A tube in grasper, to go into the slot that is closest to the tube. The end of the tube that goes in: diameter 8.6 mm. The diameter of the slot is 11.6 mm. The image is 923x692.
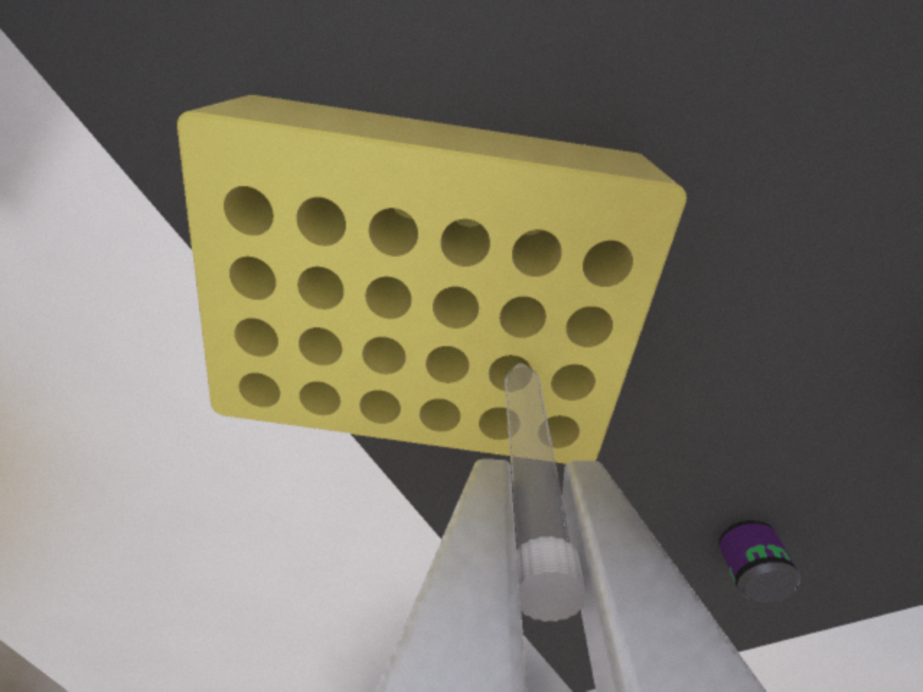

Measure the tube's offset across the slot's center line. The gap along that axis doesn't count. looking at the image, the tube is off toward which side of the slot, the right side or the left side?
the right side
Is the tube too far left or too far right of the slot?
right
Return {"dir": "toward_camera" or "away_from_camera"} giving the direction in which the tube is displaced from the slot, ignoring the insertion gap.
{"dir": "toward_camera"}
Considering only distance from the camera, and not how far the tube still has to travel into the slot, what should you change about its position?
Move it farther from the camera
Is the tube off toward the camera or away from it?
toward
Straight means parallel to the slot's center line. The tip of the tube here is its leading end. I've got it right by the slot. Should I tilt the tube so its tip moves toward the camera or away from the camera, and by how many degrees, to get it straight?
Tip toward the camera, 3°
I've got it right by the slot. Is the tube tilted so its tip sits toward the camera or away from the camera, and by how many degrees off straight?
Tip away from the camera, 3°
